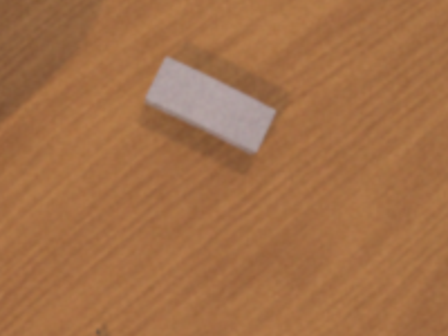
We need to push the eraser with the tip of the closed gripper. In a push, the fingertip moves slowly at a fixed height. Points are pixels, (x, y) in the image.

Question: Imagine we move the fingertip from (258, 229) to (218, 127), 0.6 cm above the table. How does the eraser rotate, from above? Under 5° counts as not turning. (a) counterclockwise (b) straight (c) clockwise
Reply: a
